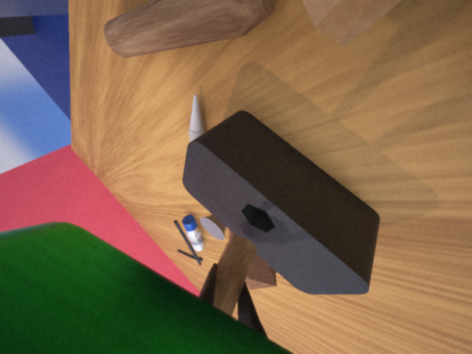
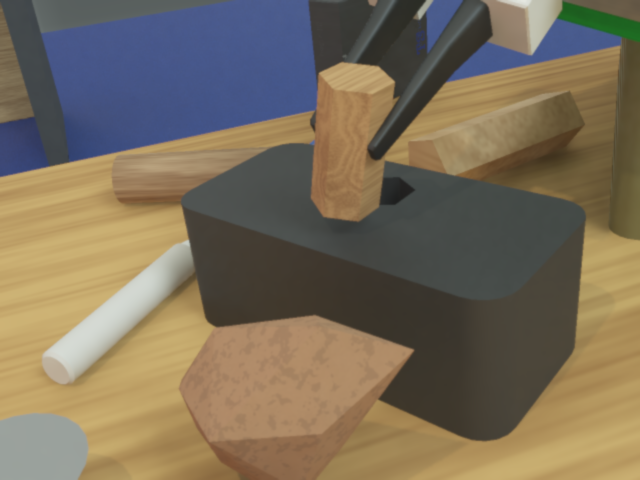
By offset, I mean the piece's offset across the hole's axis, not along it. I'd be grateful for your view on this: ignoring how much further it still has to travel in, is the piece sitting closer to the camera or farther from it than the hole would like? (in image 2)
closer
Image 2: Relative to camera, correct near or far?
Far
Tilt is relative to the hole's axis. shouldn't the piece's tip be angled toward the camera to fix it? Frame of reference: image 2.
yes
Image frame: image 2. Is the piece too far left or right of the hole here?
left
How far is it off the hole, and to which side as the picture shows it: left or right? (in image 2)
10 mm to the left
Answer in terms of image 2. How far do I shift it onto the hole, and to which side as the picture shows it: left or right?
10 mm to the right
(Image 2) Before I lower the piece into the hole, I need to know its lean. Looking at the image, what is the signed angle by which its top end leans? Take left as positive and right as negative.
-9°
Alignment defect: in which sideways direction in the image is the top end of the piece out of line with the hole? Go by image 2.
Right
